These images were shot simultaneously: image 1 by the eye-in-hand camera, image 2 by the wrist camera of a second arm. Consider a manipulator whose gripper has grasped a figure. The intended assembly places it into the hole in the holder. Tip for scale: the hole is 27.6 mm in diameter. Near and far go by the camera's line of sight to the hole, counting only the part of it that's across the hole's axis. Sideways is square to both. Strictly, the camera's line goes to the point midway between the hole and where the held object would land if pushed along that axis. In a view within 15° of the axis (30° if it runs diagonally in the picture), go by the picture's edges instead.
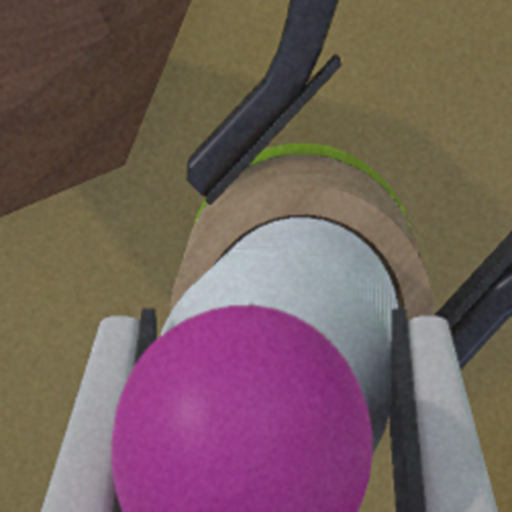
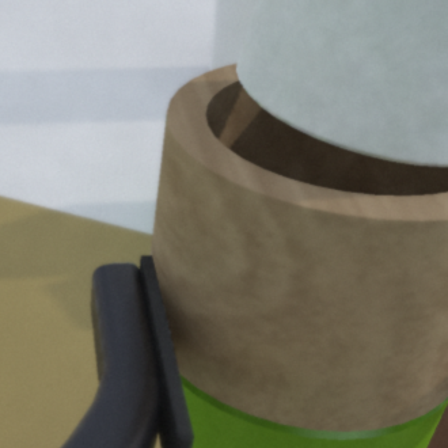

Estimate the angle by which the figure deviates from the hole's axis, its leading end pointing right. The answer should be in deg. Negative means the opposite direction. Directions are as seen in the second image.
-7

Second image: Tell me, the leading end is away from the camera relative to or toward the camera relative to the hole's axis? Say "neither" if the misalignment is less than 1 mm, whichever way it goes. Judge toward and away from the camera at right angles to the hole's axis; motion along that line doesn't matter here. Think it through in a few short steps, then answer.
The second image: leading end at (368, 100), hole at (350, 123)
The first image: leading end at (302, 318), hole at (302, 320)
Let g be the gap along the axis, d the offset away from the second image's camera, and s the offset to the right in the second image
s ≈ 1.0 mm
In the second image it looks 2.3 mm out along the axis: 0.92 g + 0.4 d = 2.3
In the first image it looks 0.0 mm across the axis (right is positive): -0.93 d - 0.38 s = 0.0
Solving: g = 2.7 mm, d = -0.4 mm
So: neither

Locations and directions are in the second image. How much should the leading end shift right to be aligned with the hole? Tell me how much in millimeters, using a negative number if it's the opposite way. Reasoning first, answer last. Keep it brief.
Leading end at (368, 100), hole at (350, 123)
Gap along the axis ≈ 2.7 mm
Pushed straight in, it lands at (360, 127)
Its miss has a component of 11.0 px right
Scale that way ≈ 11.04 px/mm
Offset = 11.0 / 11.04 = 1.0 mm
So: -1.0
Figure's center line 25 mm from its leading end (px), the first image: (285, 352)
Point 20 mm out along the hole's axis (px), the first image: (302, 366)
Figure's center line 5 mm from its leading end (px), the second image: (391, 48)
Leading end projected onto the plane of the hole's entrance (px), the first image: (302, 312)

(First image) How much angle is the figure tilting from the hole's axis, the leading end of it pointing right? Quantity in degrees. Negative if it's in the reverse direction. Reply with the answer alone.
4
